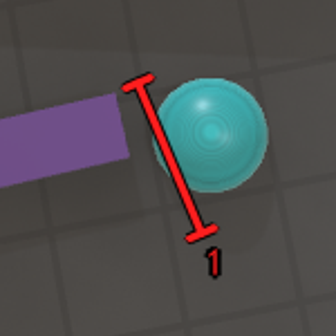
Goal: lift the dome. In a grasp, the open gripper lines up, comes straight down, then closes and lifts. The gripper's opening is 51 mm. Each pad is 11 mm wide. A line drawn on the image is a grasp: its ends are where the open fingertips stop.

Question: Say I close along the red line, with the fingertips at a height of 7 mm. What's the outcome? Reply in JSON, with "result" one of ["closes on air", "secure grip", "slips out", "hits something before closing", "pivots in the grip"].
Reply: {"result": "slips out"}
